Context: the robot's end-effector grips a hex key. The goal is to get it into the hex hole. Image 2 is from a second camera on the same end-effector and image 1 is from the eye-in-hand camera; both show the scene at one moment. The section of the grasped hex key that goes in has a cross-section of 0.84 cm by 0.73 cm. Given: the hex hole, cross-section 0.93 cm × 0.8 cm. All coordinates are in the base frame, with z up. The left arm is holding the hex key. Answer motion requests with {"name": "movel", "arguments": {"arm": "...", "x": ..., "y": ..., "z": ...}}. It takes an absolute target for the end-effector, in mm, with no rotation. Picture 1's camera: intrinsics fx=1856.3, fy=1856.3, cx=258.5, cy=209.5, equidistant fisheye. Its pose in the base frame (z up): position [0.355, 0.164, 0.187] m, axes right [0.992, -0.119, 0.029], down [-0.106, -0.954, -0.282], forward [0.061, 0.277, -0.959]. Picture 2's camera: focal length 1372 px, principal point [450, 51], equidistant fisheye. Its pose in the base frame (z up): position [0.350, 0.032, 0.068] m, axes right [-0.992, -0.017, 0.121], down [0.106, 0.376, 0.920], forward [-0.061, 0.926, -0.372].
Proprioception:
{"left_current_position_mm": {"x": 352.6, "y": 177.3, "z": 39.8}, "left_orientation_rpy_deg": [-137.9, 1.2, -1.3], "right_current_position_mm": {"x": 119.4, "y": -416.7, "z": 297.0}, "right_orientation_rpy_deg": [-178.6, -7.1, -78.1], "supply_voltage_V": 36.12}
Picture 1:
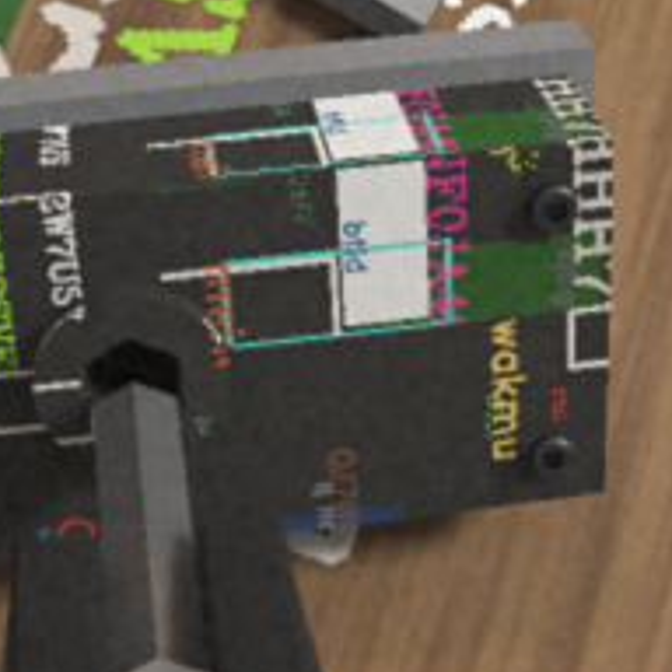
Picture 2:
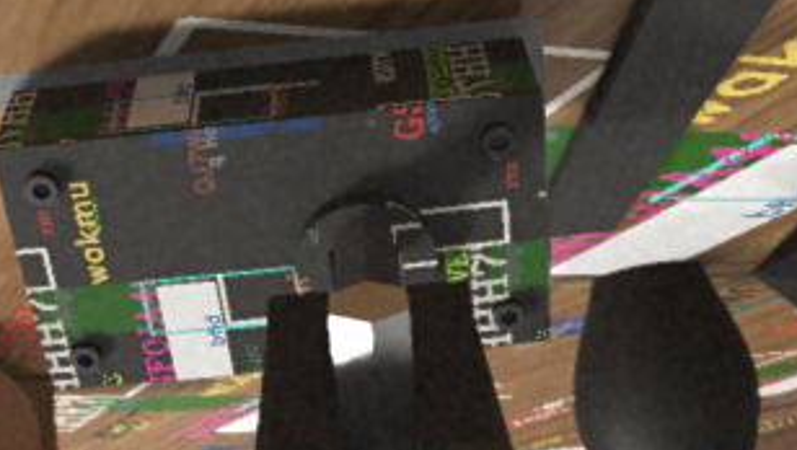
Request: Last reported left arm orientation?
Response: [-137.9, 1.2, -1.3]
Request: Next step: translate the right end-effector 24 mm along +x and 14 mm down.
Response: {"name": "movel", "arguments": {"arm": "right", "x": 143.4, "y": -416.7, "z": 283.0}}
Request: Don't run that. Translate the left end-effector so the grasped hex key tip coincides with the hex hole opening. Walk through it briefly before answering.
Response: Now at {"x": 352.6, "y": 177.3, "z": 39.8}
Move by {"x": 0.0, "y": 2.4, "z": 1.3}
x: 352.6 + 0.0 = 352.6
y: 177.3 + 2.4 = 179.7
z: 39.8 + 1.3 = 41.1
So: {"name": "movel", "arguments": {"arm": "left", "x": 352.6, "y": 179.7, "z": 41.1}}
